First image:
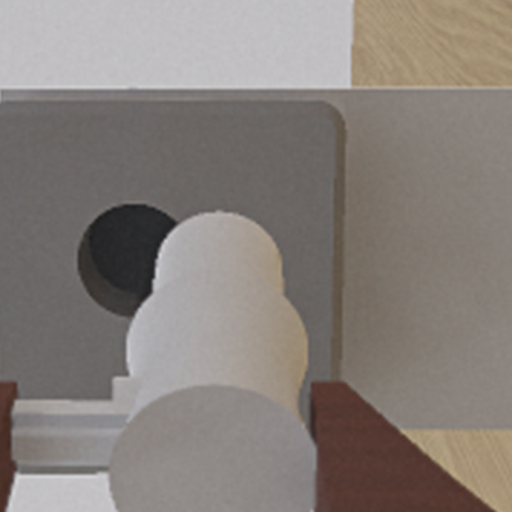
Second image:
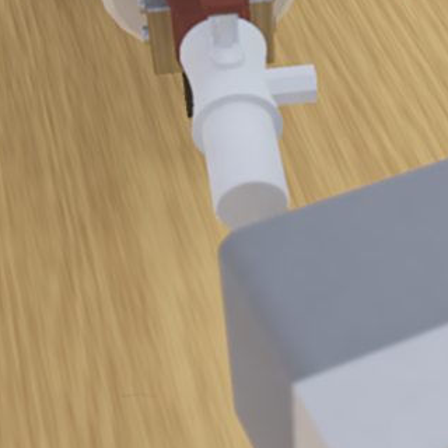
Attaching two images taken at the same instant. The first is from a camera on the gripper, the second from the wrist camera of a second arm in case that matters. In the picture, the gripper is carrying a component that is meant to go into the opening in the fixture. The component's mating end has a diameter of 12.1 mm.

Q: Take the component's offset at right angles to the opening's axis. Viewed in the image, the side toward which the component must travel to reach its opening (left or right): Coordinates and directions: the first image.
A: Left

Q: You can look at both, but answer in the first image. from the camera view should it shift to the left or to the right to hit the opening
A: to the left

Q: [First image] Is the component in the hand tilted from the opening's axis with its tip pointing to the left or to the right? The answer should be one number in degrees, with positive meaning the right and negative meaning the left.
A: 1

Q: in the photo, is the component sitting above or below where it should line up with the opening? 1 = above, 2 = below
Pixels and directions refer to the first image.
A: 1

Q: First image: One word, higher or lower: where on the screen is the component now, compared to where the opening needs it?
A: higher

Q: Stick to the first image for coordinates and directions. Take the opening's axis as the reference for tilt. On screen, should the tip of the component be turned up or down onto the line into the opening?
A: down
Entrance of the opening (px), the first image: [134, 261]
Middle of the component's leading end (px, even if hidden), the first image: [219, 269]
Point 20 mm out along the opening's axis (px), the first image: [125, 286]
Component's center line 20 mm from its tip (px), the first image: [217, 362]
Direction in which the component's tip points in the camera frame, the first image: [0.01, -0.50, 0.87]
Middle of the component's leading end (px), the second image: [252, 207]
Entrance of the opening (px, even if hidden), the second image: [339, 275]
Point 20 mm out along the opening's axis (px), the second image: [281, 184]
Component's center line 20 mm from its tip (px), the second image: [236, 123]
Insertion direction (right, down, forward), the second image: [0.44, 0.70, -0.56]
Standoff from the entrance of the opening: 26.2 mm
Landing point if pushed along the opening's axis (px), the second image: [323, 322]
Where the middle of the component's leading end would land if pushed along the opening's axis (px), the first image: [216, 239]

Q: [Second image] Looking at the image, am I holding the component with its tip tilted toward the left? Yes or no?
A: Yes
